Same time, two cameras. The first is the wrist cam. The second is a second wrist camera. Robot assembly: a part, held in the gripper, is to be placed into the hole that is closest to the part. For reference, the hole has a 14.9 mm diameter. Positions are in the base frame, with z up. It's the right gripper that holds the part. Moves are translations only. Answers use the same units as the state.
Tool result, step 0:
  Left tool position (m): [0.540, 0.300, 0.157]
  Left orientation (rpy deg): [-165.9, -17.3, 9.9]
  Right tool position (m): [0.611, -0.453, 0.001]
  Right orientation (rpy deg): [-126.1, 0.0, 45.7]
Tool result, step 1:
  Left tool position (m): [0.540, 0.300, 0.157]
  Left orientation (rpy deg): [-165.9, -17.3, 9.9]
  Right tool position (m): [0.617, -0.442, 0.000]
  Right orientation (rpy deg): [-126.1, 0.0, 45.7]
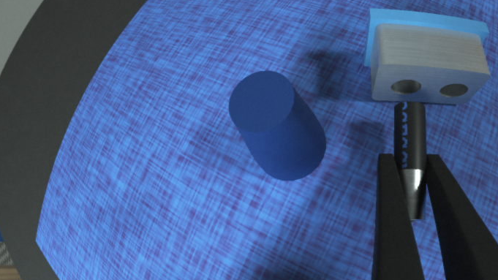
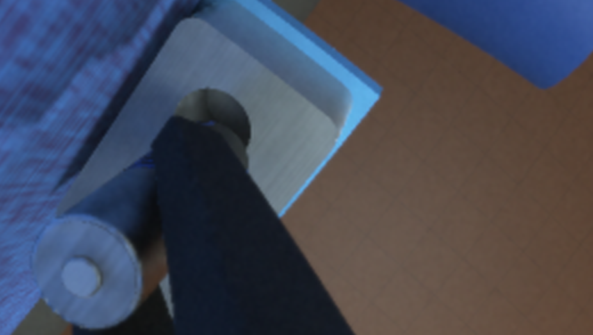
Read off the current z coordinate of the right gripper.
0.000 m
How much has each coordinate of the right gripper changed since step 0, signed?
[0.006, 0.011, -0.001]
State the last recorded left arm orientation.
[-165.9, -17.3, 9.9]
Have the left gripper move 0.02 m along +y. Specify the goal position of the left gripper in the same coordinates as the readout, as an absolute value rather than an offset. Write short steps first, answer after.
Now at [0.540, 0.300, 0.157]
Move by [0.000, 0.020, 0.000]
x: 0.540 + 0.000 = 0.540
y: 0.300 + 0.020 = 0.320
z: 0.157 + 0.000 = 0.157
So: [0.540, 0.320, 0.157]
